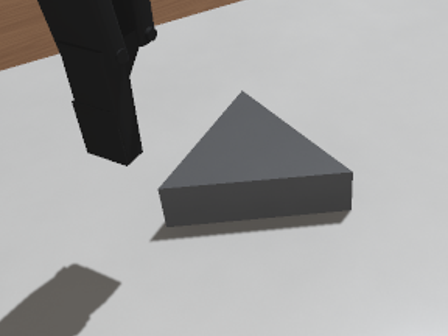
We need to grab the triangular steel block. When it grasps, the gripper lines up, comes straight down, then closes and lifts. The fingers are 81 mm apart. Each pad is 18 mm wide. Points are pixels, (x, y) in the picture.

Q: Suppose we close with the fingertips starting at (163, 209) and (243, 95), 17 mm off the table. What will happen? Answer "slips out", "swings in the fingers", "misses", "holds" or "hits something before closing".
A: holds
